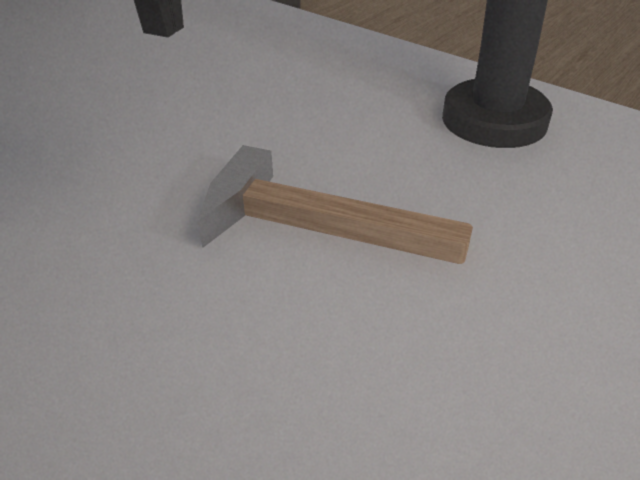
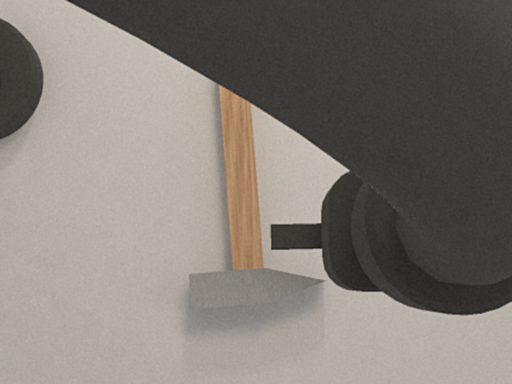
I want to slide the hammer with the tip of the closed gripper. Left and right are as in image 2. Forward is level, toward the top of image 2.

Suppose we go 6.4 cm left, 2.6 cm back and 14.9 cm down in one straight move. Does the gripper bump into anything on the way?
Yes
